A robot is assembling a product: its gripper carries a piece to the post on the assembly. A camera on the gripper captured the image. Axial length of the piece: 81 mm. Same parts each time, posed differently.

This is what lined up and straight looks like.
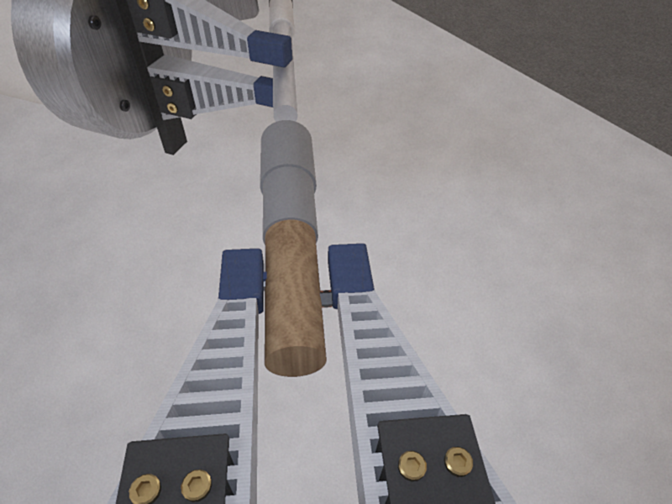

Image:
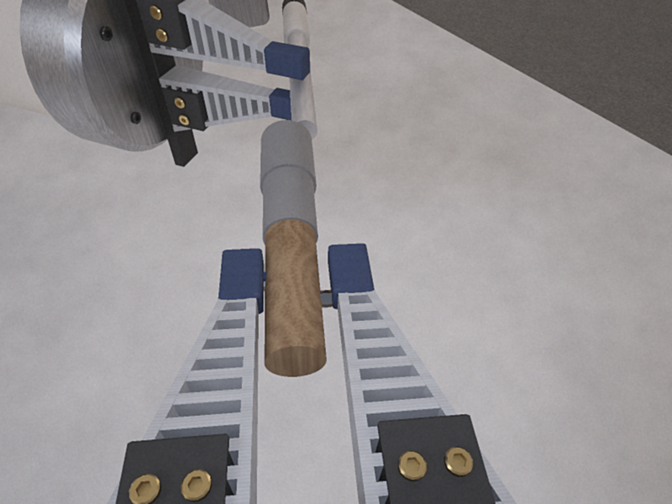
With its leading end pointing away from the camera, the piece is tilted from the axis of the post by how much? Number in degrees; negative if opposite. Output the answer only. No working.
0.0
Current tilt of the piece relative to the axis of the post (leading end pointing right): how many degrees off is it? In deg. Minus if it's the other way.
0.0
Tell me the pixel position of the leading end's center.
(286, 141)
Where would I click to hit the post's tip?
(304, 131)

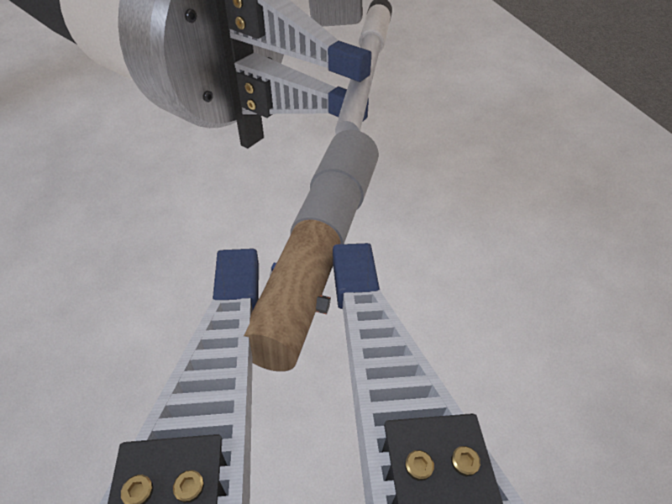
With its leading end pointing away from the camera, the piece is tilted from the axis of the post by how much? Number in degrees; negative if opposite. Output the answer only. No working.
2.2
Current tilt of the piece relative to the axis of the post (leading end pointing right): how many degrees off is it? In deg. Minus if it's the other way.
5.7
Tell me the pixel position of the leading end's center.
(354, 151)
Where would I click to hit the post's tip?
(347, 131)

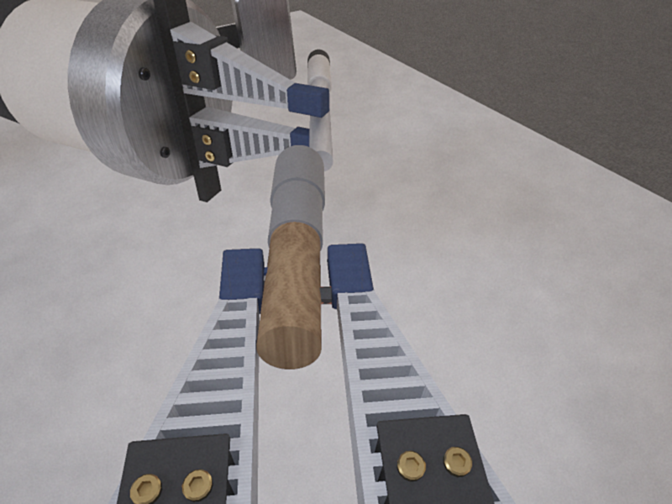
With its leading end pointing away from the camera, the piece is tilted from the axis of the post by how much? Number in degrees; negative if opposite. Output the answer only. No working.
3.1
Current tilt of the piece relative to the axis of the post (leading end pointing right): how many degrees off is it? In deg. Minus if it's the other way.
0.3
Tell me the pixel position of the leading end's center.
(299, 167)
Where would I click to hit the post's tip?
(321, 161)

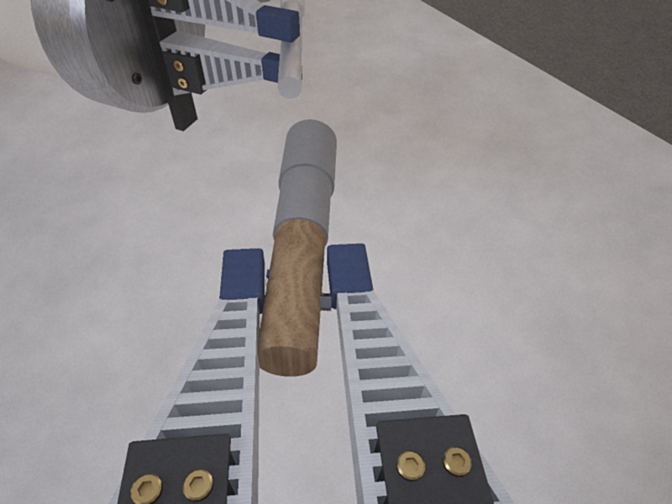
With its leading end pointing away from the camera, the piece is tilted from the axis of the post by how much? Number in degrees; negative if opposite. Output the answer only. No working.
-0.3
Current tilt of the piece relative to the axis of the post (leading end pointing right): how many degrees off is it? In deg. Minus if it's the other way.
4.6
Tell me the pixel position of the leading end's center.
(311, 141)
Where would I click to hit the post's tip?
(289, 87)

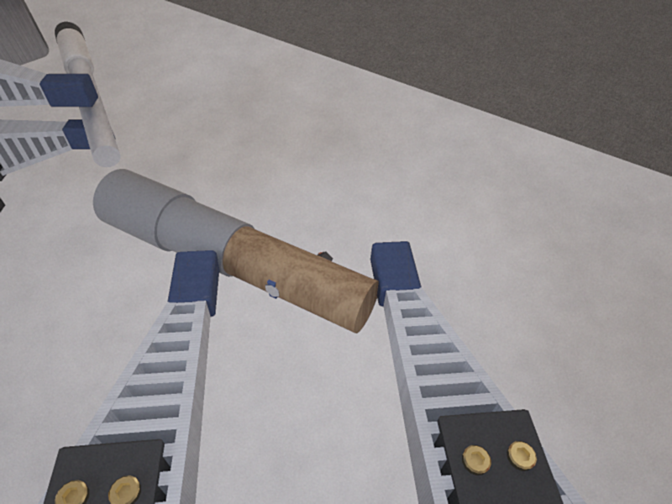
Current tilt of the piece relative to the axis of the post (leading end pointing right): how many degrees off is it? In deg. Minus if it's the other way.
-33.8
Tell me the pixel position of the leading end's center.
(117, 196)
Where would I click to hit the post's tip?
(106, 156)

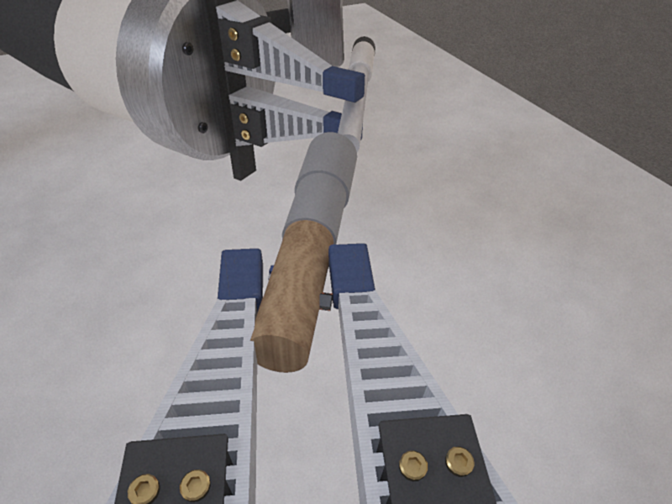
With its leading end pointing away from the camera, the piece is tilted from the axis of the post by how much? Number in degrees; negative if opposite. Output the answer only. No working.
-2.4
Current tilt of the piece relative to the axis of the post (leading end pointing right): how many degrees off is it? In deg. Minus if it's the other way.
2.0
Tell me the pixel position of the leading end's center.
(332, 154)
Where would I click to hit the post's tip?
(347, 145)

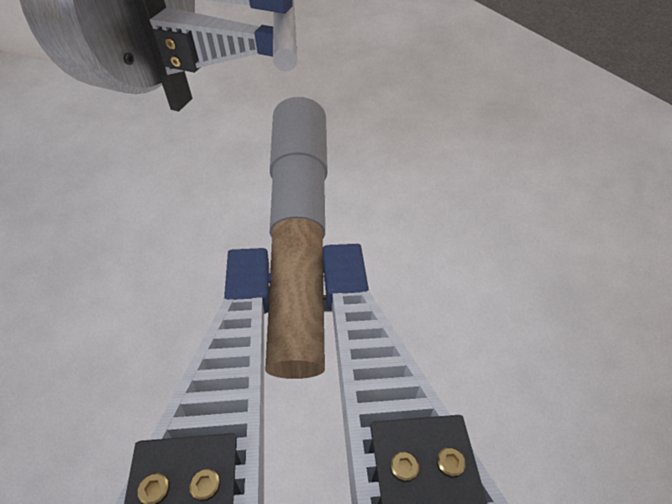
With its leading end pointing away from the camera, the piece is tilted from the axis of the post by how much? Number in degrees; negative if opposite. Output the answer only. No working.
-7.9
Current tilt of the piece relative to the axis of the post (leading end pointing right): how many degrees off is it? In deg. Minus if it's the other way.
2.5
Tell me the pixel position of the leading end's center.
(299, 117)
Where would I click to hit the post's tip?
(285, 60)
